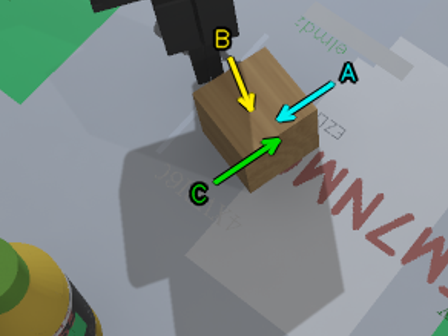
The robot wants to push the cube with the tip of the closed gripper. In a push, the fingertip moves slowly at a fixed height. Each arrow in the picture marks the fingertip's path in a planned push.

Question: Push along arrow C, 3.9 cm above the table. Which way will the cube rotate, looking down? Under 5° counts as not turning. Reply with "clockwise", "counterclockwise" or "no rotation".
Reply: counterclockwise
